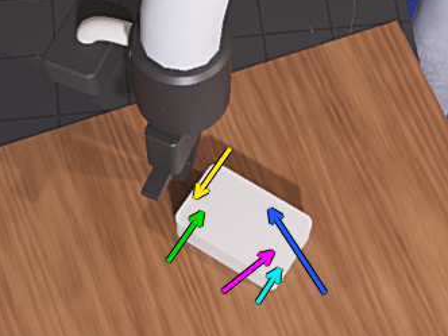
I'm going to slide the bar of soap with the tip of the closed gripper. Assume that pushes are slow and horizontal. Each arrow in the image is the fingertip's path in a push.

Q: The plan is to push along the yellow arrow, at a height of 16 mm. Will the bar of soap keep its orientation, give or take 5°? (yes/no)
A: no
